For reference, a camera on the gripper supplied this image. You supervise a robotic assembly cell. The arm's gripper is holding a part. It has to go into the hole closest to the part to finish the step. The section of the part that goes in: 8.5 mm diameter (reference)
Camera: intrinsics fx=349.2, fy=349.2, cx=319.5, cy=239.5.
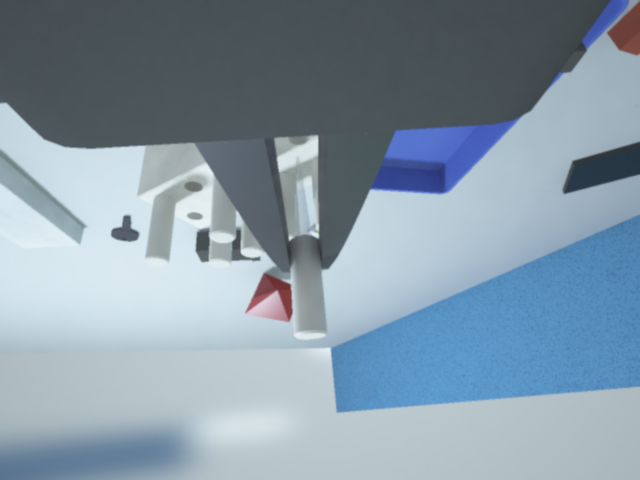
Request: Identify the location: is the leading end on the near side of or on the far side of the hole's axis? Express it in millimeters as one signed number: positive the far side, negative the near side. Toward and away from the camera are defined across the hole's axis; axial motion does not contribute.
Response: +1.5
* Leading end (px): (297, 157)
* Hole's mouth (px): (298, 137)
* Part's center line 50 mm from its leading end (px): (303, 238)
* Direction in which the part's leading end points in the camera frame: [-0.09, -0.89, 0.44]
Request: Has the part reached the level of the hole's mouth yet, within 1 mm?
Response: No
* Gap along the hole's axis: 12.5 mm
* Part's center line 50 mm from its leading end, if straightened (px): (303, 238)
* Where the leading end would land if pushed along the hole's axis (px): (296, 139)
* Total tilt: 0 degrees
